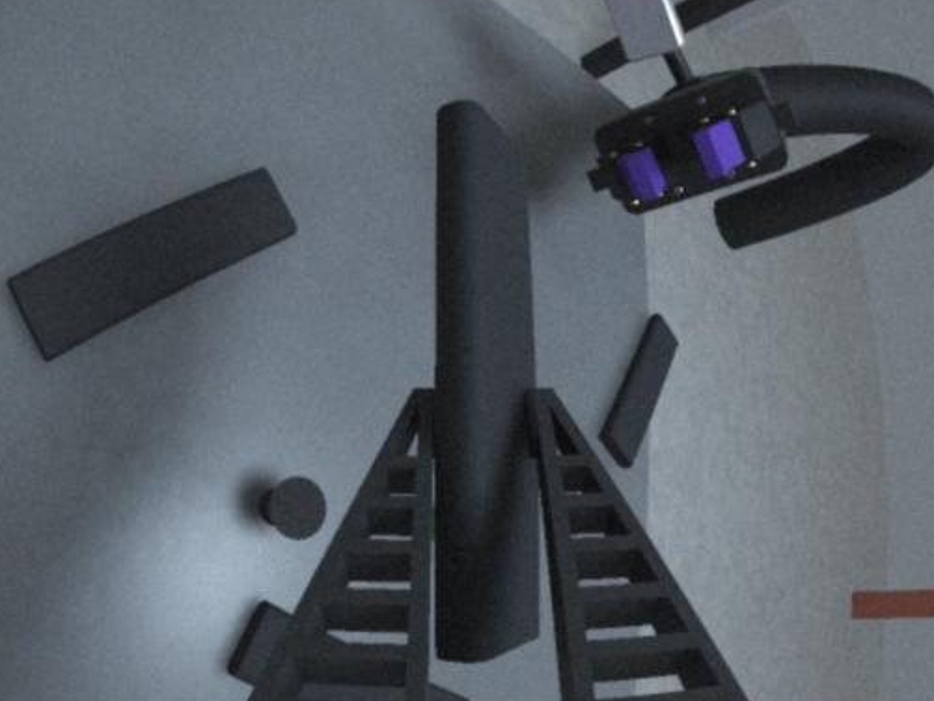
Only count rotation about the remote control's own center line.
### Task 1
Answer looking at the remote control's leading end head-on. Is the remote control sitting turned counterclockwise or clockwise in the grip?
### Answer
Clockwise

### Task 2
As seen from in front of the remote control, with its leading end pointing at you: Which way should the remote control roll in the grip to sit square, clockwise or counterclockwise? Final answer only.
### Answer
Counterclockwise
